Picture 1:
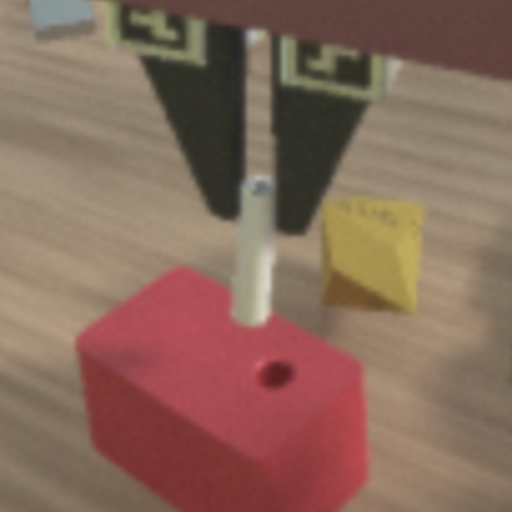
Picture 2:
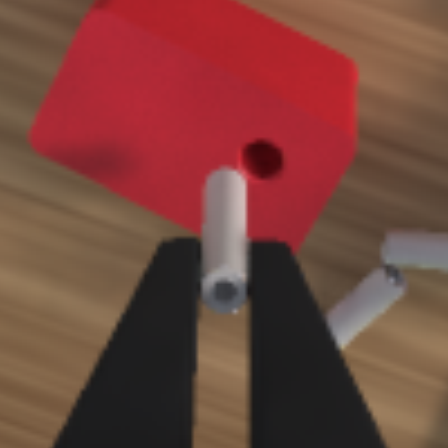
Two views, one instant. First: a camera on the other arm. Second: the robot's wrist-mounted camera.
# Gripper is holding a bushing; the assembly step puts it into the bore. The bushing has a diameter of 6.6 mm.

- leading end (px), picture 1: [249, 314]
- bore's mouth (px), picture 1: [274, 372]
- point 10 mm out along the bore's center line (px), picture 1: [270, 330]
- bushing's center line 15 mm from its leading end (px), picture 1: [255, 245]
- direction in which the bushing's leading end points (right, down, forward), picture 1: [-0.07, 0.93, 0.36]
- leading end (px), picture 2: [225, 187]
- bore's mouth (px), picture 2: [260, 161]
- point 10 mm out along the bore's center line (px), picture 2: [254, 196]
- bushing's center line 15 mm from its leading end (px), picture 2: [224, 239]
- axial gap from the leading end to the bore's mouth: 11 mm
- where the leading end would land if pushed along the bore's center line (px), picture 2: [234, 149]
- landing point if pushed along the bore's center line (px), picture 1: [254, 361]
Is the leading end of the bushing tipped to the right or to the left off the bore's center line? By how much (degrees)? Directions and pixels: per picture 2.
left, 6°
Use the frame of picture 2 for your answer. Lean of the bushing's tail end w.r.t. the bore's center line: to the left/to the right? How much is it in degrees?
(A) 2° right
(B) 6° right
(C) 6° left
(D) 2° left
B
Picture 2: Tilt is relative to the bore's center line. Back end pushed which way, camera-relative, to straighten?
Away from the camera.
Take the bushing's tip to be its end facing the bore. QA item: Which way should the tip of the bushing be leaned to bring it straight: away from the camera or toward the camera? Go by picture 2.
The tip should be leaned 7° toward the camera.
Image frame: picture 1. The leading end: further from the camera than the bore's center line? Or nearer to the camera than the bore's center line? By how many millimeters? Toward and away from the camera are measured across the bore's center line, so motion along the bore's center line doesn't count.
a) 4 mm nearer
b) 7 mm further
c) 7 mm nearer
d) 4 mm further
d
